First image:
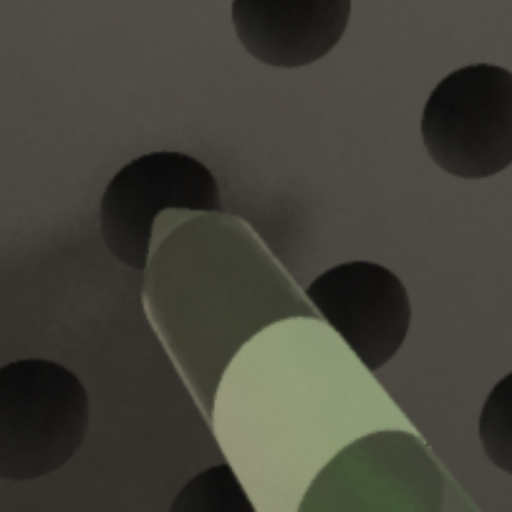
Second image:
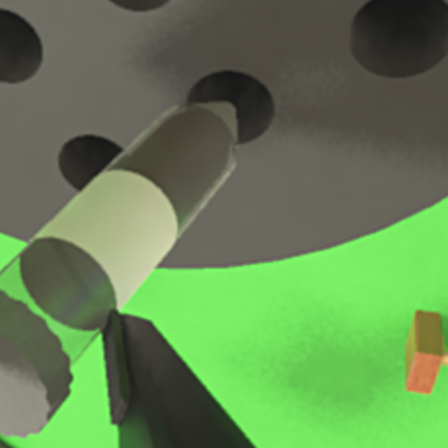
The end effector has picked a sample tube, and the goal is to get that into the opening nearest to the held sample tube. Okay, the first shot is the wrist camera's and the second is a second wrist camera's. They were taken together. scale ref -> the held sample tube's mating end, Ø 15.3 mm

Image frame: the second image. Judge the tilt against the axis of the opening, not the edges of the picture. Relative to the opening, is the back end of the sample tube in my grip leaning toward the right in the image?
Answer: No
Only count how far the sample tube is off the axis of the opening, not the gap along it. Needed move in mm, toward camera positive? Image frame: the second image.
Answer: -1 mm
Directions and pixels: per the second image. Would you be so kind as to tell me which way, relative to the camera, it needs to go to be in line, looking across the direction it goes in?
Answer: Away from the camera
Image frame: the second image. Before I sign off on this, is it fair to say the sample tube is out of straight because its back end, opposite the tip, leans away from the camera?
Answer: No
